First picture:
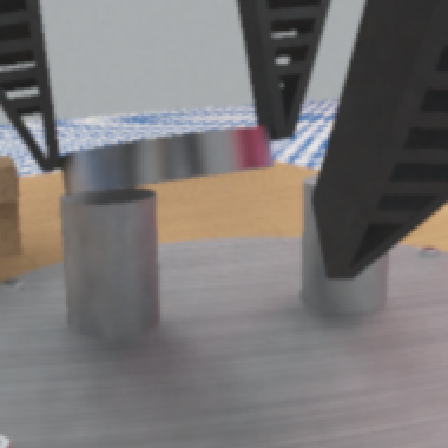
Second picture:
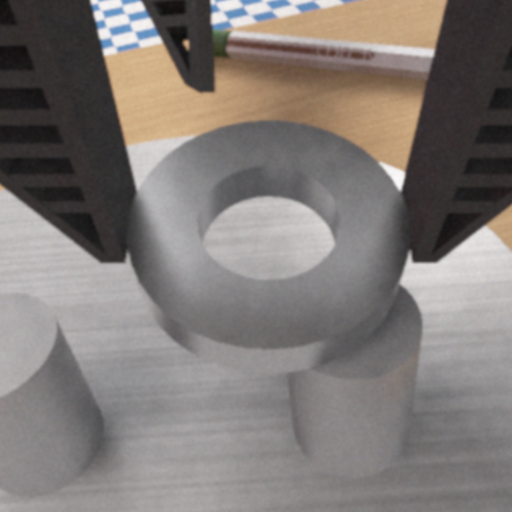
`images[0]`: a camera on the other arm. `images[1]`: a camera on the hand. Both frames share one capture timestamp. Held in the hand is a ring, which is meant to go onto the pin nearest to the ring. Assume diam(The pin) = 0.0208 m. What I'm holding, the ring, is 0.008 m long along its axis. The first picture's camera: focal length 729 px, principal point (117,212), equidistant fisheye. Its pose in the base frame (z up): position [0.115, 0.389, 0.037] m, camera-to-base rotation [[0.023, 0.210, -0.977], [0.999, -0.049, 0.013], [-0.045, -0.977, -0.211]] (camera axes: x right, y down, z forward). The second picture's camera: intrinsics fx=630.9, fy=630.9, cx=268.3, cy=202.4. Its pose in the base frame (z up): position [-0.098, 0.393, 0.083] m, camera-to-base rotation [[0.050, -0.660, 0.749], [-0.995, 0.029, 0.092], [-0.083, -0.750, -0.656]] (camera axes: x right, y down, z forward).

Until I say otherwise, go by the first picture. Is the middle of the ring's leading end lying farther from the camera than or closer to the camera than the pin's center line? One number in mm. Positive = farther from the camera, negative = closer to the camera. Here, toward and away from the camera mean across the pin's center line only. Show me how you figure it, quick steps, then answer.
The first picture: lower end at (169,181), pin at (107,195)
The second picture: lower end at (268,248), pin at (351,319)
Let g be the gap along the axis, d the offset away from the first picture's camera, and s the offset to the right in the first picture
s ≈ 12.9 mm
In the first picture it looks 2.1 mm out along the axis: 0.98 g + 0.19 d - 0.01 s = 2.1
In the second picture it looks 10.6 mm out along the axis: 0.62 g - 0.78 d - 0.01 s = 10.6
Solving: g = 4.3 mm, d = -10.4 mm
Answer: -10.4
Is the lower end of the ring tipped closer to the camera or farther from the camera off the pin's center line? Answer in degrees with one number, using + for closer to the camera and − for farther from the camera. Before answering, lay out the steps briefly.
If it were straight, the ring would be seen about 80° from end-on
It's seen about 90° from end-on
Its back end leans 90 - 80 = 10° farther from the camera, so its lower end points closer to the camera
Answer: 10
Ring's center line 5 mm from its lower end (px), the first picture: (166,156)
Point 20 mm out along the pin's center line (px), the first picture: (103,101)
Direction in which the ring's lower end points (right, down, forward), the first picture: [0.14, 0.99, 0.04]
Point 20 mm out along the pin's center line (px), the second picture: (351,220)
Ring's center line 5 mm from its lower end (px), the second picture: (268,230)
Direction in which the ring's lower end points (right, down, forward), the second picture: [0.00, 0.62, 0.78]
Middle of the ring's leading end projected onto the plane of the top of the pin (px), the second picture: (270,266)
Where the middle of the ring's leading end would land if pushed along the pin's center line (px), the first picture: (170,202)
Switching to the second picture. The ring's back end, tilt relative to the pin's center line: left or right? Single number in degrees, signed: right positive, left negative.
5
